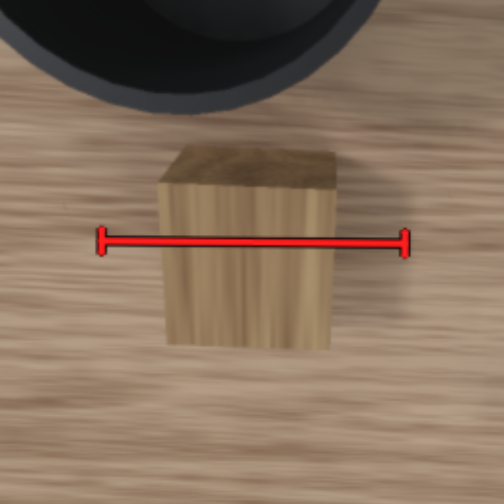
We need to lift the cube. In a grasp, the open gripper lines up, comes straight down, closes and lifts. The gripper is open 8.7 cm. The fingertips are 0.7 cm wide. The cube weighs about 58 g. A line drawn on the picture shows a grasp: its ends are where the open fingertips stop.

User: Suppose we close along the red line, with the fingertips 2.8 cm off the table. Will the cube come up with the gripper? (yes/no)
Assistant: yes
